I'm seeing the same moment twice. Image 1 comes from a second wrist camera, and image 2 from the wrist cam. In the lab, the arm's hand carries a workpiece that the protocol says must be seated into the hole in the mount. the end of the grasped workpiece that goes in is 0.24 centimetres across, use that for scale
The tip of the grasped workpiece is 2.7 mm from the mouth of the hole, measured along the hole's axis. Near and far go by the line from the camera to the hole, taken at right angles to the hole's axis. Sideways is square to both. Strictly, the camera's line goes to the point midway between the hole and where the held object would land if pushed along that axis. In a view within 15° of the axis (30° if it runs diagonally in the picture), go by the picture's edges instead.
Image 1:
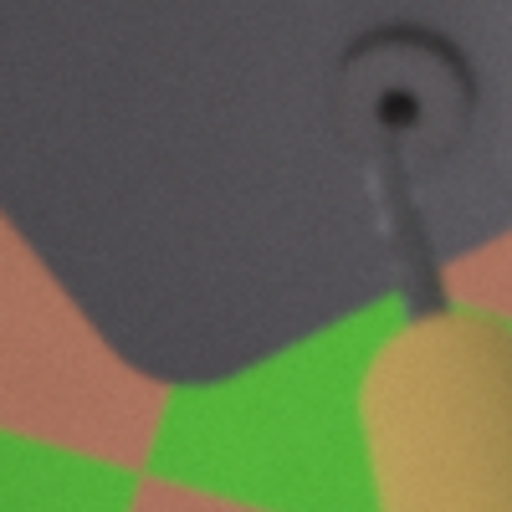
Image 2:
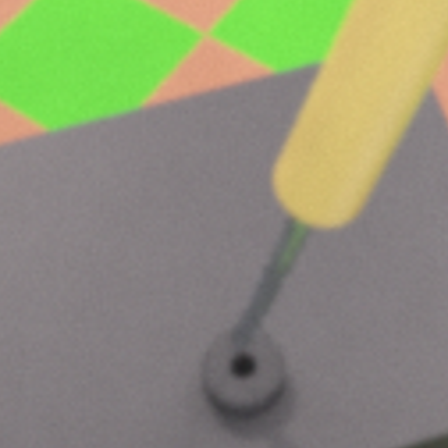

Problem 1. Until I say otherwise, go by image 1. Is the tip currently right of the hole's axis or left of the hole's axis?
left
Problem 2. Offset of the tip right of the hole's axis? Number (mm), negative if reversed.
-1
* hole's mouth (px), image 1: x=398, y=109
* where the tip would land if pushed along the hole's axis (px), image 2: x=235, y=365
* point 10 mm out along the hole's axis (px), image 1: x=370, y=189
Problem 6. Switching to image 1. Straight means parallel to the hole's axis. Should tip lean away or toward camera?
toward
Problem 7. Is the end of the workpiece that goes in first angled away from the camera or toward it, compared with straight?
away
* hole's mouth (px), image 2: x=243, y=365
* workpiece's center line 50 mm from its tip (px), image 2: x=382, y=60
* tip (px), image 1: x=378, y=133
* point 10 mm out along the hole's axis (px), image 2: x=239, y=316
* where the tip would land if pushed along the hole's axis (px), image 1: x=386, y=112
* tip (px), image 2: x=234, y=352
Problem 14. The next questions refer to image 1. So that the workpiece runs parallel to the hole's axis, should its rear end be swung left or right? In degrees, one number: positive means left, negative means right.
+13
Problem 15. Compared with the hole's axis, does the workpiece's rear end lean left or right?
right
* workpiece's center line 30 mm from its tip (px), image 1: x=446, y=377
